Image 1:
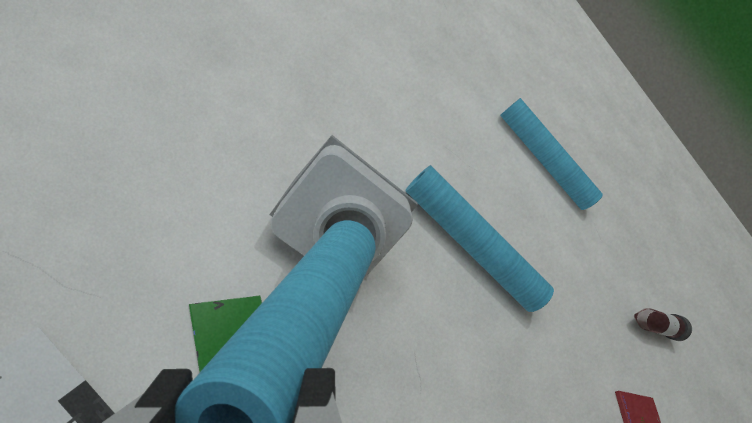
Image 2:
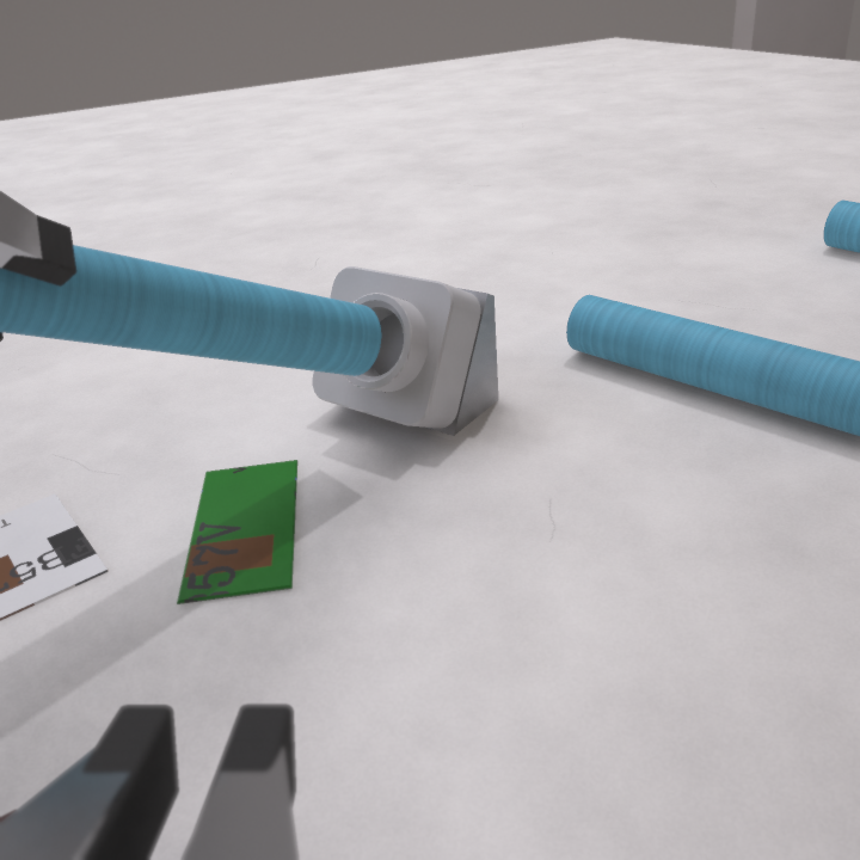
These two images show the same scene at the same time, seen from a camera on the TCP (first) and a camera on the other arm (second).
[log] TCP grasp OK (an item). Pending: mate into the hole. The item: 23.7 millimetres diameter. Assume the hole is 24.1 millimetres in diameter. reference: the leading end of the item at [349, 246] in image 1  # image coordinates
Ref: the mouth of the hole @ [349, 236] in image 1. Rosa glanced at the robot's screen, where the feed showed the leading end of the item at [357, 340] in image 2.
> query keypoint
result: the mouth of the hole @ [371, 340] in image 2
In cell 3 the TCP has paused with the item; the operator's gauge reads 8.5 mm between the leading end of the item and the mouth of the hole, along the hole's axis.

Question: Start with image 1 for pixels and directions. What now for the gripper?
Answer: Swing the item's tail end 10° to the right and 4° further from the camera, pivoting on its tip. Move the item 1 mm nearer to the camera. Then slide it straight in.

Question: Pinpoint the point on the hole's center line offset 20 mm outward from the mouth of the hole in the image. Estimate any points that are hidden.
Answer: [347, 254]

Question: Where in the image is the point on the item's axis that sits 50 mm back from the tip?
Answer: [318, 293]

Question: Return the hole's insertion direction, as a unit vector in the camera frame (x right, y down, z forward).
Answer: [-0.02, -0.32, 0.95]

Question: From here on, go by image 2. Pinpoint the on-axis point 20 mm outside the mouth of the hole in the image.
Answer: [333, 332]

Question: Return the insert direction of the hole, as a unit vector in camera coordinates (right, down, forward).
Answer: [0.54, 0.05, 0.84]

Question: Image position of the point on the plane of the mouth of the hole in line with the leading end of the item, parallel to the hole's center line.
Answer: [372, 343]

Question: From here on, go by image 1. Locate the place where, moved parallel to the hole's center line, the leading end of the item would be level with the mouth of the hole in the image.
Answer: [349, 239]

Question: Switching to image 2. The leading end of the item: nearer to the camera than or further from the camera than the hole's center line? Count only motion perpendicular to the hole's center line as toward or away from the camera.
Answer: Nearer
